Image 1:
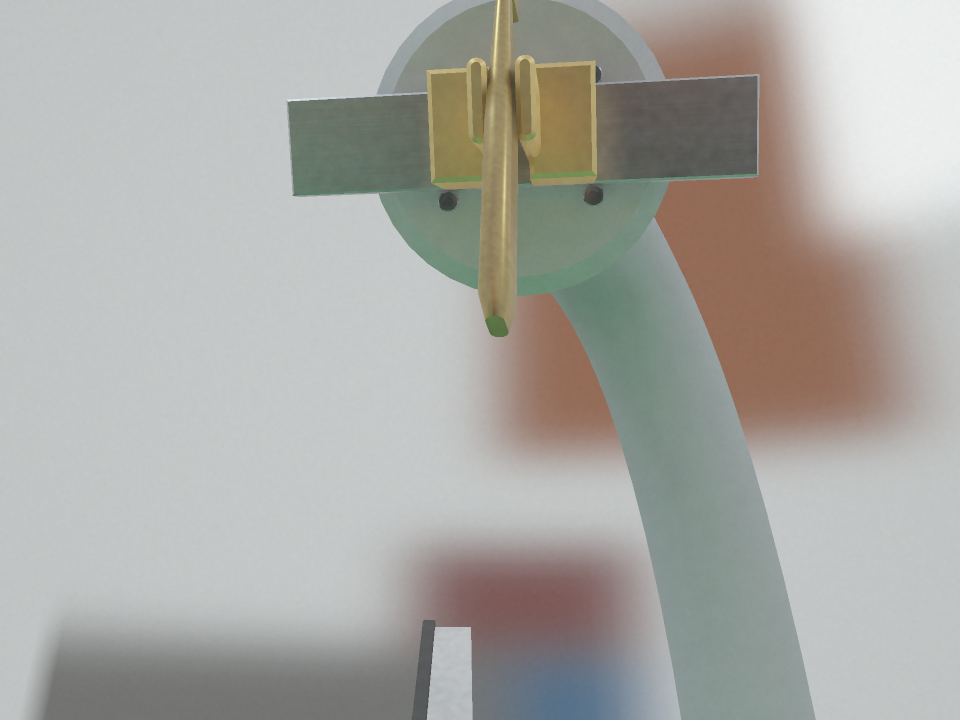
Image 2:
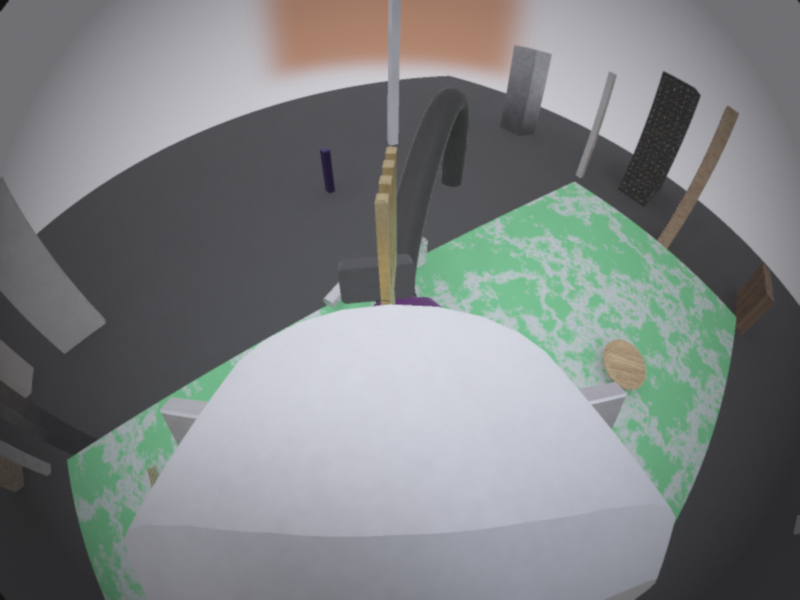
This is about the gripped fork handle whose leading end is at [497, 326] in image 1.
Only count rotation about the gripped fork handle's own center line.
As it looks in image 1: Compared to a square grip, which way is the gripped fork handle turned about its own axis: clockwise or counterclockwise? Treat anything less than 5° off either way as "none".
counterclockwise
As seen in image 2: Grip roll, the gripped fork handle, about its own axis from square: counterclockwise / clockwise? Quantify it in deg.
clockwise, 6.5°
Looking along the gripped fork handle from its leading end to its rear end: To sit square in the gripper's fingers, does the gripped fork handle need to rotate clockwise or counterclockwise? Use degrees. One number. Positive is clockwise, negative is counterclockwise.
6.5
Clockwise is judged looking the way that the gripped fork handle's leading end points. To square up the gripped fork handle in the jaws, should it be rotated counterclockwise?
yes
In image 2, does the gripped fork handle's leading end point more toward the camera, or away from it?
away
